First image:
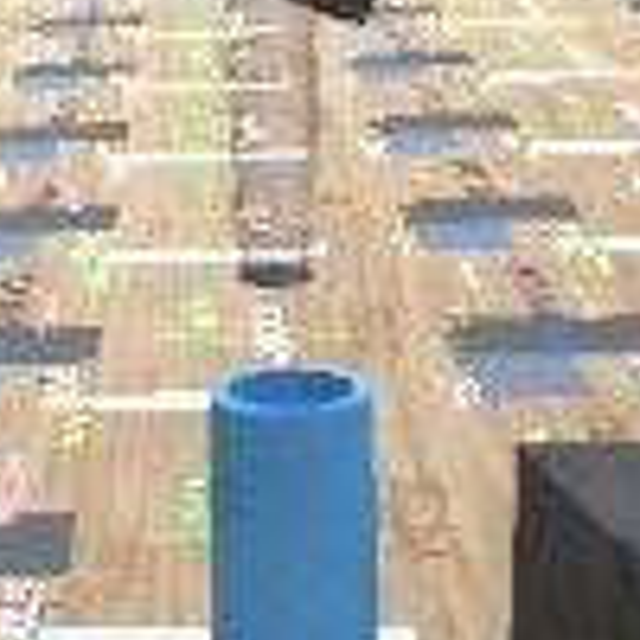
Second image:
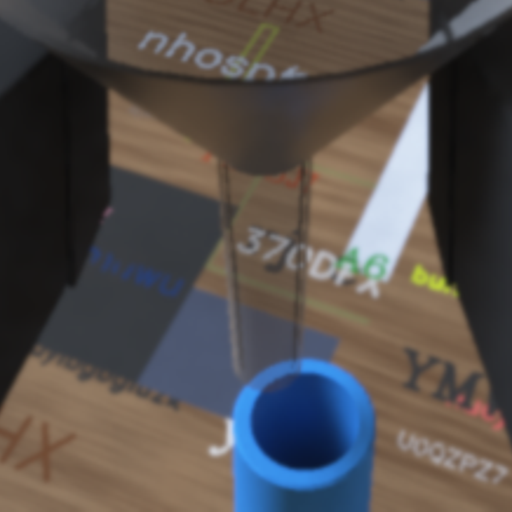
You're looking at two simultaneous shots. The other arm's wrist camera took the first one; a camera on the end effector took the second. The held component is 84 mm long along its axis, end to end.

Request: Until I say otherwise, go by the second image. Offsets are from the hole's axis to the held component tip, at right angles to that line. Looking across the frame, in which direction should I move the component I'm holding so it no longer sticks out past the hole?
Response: To the right.
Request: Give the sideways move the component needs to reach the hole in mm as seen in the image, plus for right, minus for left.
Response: +4.8 mm
